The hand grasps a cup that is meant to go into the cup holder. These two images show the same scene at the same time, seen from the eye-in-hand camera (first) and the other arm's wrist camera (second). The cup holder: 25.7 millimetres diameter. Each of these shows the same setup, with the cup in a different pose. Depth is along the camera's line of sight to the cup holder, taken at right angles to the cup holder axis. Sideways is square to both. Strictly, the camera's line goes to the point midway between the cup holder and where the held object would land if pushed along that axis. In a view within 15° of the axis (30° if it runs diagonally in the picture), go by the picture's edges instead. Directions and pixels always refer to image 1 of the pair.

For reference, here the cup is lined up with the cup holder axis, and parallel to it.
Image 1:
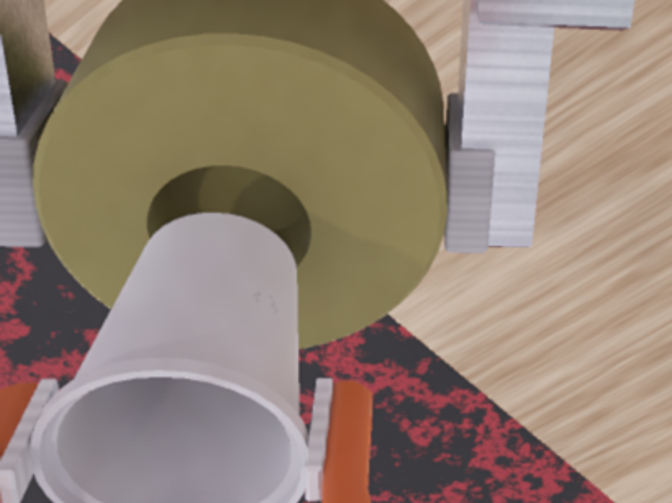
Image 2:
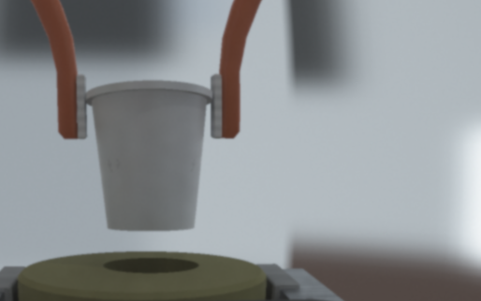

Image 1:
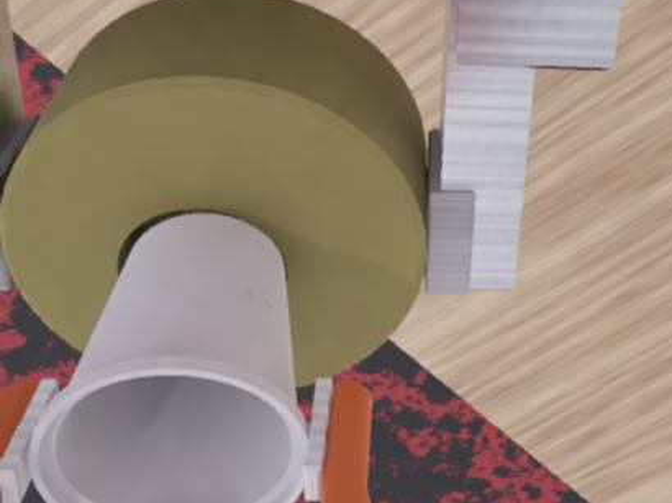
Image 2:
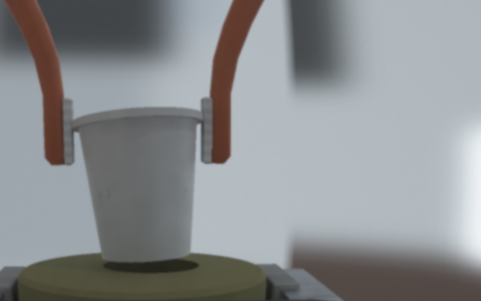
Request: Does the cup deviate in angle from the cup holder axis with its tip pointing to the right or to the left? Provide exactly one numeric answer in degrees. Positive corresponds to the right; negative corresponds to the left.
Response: -3

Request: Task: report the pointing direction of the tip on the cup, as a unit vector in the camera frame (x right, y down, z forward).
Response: [-0.14, -0.54, 0.83]

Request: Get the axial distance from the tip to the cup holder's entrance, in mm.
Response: 3.1

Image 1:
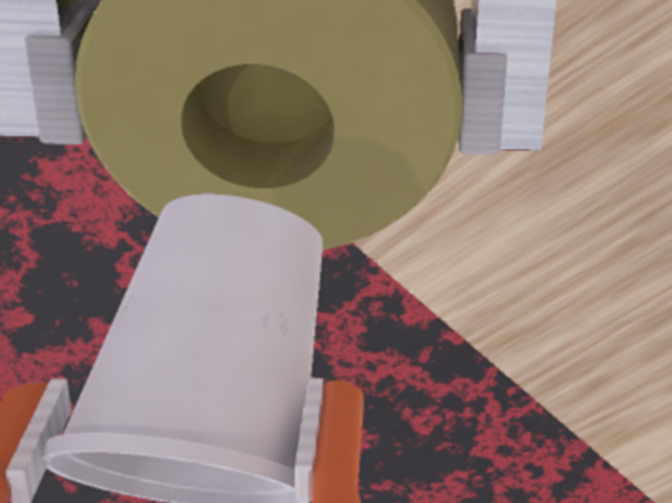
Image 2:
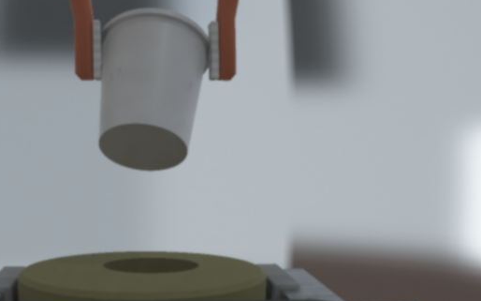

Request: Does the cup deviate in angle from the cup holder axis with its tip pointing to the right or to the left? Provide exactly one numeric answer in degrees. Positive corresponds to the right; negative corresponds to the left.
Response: 1

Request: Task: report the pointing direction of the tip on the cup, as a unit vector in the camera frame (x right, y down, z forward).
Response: [0.09, -0.85, 0.51]

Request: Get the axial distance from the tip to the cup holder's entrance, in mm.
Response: 30.4
